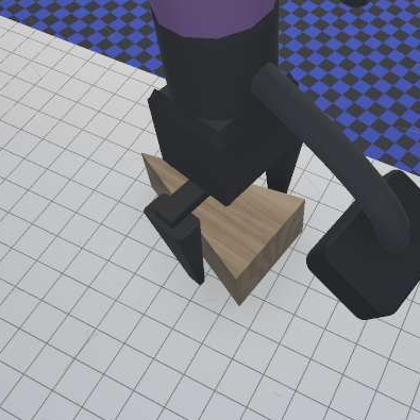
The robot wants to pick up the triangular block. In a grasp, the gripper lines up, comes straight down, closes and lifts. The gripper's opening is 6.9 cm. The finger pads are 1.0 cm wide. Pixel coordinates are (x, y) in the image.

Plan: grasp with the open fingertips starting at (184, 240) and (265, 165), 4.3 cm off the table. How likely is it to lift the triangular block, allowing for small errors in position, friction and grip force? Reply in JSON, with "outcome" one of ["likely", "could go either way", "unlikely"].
{"outcome": "unlikely"}
